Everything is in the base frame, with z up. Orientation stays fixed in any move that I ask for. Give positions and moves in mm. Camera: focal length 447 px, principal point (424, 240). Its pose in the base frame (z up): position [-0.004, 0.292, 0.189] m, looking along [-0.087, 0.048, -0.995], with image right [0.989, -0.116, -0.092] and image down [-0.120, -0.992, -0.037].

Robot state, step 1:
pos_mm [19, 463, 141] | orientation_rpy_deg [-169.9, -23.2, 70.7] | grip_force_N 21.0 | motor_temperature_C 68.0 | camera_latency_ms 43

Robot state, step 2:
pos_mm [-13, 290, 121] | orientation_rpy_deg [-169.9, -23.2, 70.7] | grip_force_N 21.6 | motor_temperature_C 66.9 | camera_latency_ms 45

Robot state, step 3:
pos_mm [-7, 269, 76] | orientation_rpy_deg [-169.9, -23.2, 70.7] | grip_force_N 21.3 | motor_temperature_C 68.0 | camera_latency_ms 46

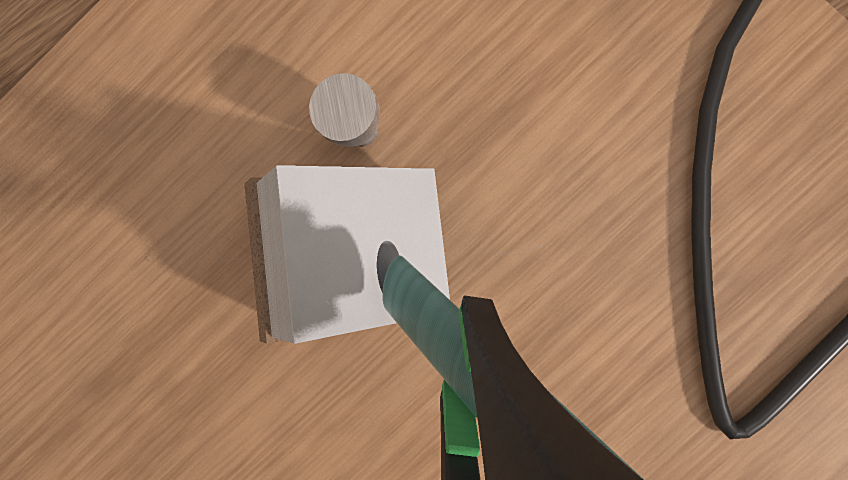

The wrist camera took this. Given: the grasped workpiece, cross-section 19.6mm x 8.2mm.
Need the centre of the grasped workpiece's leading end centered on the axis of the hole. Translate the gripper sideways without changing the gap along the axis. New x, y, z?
[-1, 273, 71]
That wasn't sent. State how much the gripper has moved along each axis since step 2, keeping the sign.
[6, -21, -45]
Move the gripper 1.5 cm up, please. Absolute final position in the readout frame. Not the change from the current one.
[-7, 269, 91]
